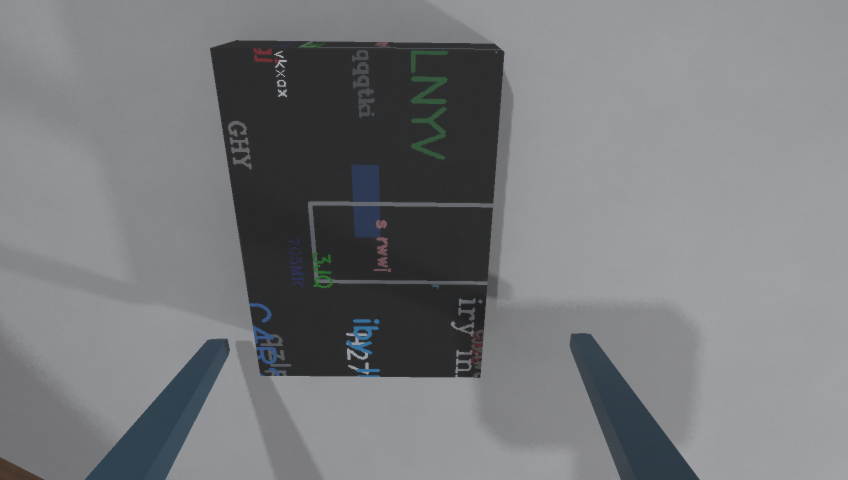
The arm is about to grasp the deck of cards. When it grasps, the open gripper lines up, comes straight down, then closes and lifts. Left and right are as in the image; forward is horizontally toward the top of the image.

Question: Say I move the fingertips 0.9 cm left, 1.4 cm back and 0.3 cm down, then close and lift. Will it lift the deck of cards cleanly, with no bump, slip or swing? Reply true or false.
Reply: false

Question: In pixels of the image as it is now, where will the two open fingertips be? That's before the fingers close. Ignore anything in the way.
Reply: (212, 374) and (536, 369)
